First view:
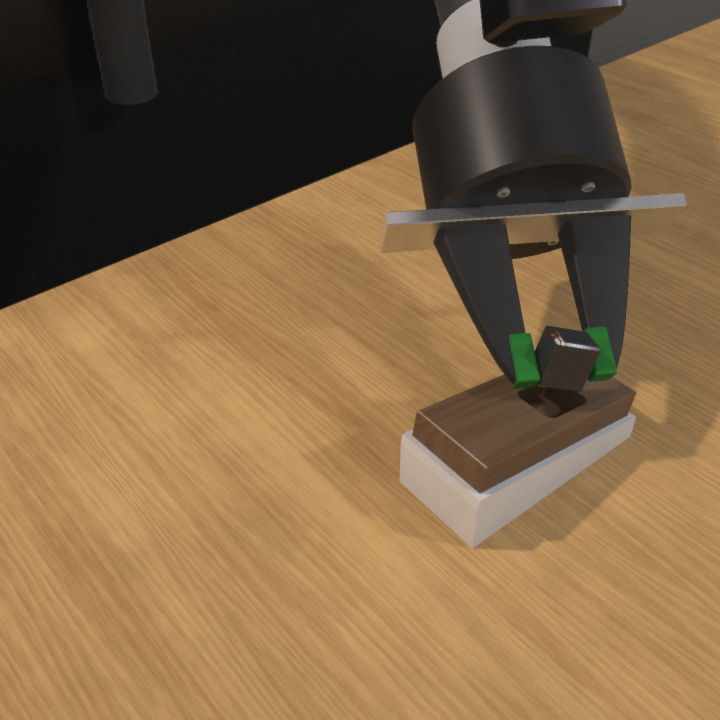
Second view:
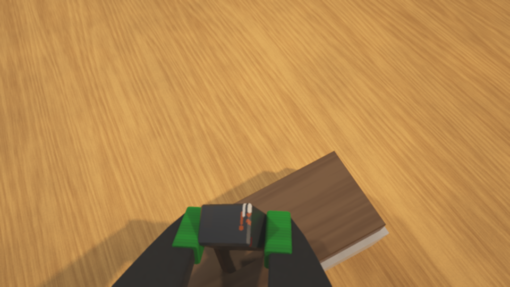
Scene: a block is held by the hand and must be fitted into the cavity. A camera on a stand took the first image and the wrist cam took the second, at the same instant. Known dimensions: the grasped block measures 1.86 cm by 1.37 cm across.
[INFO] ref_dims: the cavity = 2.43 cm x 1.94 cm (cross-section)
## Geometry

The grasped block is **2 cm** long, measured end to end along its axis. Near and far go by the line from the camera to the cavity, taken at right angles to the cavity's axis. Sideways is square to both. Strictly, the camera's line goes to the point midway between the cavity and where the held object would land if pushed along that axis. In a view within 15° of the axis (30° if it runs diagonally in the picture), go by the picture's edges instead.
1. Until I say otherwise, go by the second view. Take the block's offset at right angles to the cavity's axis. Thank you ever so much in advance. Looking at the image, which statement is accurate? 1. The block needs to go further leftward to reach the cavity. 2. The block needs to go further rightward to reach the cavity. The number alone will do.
1
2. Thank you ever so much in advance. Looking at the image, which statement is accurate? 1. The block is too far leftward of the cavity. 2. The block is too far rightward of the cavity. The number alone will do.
2
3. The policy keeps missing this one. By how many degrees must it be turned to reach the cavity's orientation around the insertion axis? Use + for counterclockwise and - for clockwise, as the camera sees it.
29°
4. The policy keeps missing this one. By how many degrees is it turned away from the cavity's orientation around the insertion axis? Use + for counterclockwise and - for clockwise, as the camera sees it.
-29°
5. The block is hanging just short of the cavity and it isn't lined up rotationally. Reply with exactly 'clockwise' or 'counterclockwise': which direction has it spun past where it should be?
clockwise
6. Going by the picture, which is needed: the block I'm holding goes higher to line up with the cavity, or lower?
lower
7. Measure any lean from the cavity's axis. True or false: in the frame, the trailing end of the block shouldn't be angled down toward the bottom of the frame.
True
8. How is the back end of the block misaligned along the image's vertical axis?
Tilted down
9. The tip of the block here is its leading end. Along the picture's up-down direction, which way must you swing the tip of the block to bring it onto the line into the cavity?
Downward
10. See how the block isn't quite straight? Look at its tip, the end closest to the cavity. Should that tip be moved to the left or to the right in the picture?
Left
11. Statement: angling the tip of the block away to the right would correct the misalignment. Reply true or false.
false
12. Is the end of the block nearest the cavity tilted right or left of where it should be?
right
